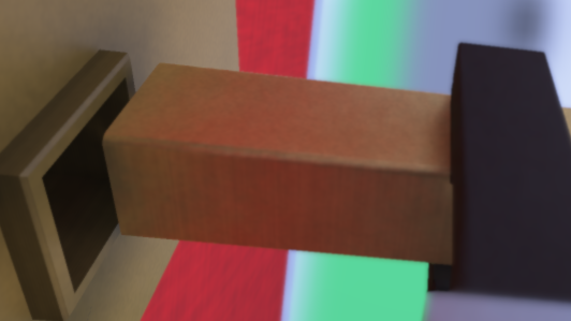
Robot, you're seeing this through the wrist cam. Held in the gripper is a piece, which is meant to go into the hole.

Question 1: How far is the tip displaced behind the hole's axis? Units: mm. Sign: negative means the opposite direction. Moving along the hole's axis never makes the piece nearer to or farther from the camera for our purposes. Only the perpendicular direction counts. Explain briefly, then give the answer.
Tip at (142, 145), hole at (101, 180)
Gap along the axis ≈ 1.8 mm
Pushed straight in, it lands at (126, 144)
Its miss has a component of 17.0 px away from the viewer
Scale that way ≈ 3.94 px/mm
Offset = 17.0 / 3.94 = 4.3 mm
Answer: 4.3
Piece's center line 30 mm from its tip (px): (395, 171)
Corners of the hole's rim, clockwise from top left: (125, 76), (143, 182), (74, 293), (41, 177)
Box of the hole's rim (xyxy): [41, 76, 143, 293]
